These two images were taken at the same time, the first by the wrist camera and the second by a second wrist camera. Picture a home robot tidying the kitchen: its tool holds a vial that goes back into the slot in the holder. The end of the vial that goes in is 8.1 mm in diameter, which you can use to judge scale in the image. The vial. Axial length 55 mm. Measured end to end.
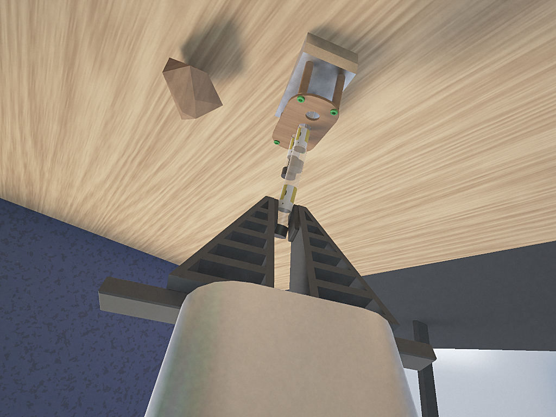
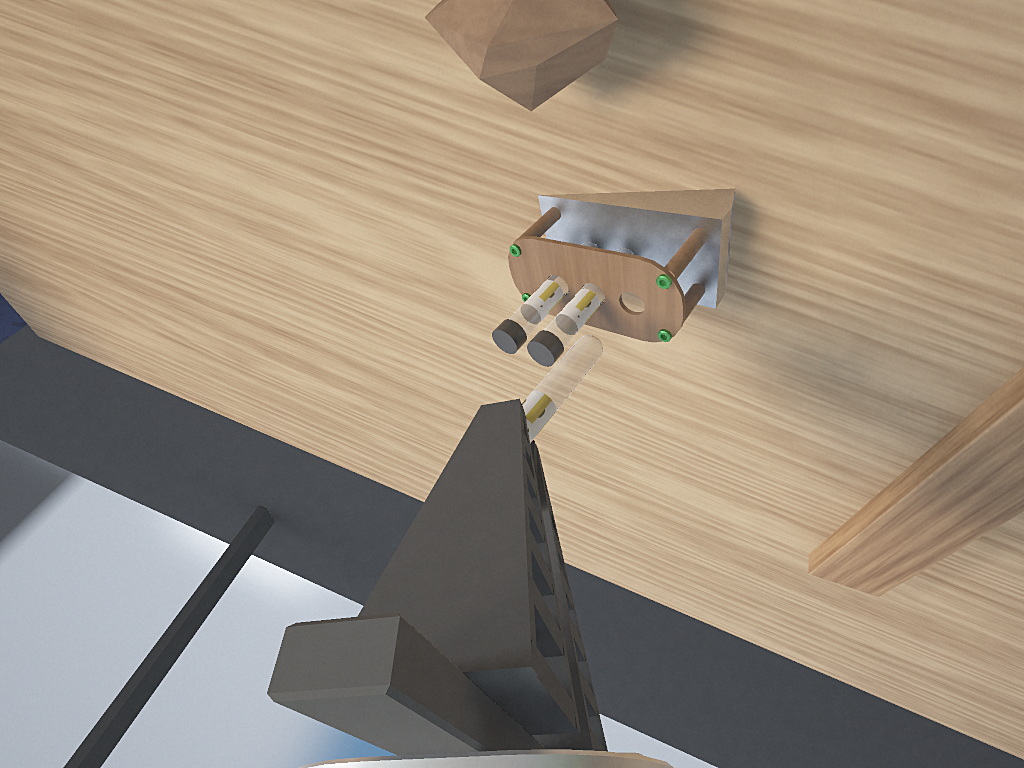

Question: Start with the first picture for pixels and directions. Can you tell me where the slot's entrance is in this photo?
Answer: [312, 116]
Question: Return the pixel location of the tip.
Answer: [301, 145]
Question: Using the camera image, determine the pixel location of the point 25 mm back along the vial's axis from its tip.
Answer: [290, 184]
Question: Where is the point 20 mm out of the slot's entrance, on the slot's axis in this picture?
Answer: [305, 145]
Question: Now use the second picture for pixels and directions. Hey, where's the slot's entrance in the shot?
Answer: [631, 303]
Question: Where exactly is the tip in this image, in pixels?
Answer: [595, 340]
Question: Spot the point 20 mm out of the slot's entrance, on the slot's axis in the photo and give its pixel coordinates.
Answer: [599, 344]
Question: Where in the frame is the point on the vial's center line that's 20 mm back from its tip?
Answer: [557, 385]
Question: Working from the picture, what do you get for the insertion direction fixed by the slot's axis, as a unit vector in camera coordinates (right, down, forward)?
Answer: [0.58, -0.66, 0.47]
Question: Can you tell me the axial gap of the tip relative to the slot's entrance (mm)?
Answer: 21.4
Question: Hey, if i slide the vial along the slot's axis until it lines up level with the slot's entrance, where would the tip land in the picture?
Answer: [631, 297]
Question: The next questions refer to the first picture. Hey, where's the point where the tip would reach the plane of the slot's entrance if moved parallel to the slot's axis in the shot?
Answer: [308, 114]
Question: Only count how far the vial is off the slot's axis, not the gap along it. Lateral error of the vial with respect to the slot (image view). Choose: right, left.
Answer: Left
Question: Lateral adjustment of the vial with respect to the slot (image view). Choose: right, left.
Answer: Right
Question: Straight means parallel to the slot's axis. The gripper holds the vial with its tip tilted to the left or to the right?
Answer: The tip is tilted to the right.
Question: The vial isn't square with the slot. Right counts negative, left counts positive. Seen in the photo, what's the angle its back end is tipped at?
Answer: 2°
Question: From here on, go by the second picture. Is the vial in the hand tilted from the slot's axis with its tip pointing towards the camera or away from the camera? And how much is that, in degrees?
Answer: 1° away
